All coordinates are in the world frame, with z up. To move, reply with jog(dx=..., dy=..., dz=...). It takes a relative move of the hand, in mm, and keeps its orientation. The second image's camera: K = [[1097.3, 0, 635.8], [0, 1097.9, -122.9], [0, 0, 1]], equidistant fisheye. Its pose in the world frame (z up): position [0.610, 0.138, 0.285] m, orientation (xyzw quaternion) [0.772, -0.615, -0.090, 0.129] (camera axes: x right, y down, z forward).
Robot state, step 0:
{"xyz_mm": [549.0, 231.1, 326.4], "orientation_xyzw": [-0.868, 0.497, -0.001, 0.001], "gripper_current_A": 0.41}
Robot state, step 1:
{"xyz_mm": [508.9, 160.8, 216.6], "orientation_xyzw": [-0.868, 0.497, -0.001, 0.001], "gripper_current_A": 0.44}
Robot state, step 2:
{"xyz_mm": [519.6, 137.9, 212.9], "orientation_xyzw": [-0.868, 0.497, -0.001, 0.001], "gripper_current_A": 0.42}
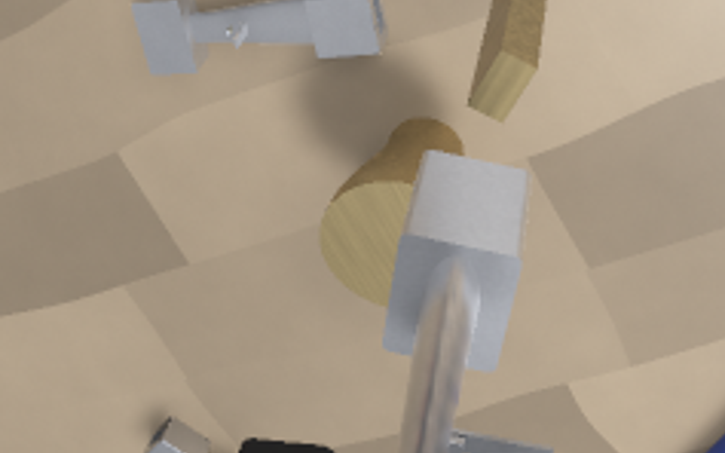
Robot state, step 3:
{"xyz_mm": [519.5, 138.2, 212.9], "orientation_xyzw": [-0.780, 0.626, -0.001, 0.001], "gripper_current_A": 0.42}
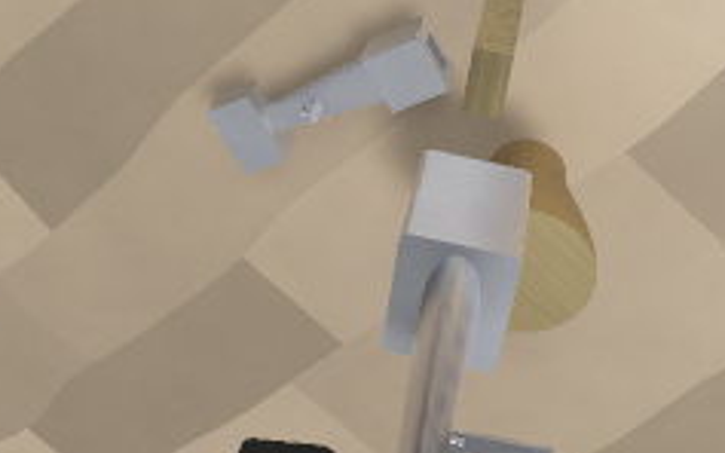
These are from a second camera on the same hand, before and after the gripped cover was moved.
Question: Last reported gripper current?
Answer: 0.42 A
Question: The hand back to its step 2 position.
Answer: jog(dx=0.1, dy=-0.3, dz=0.0)
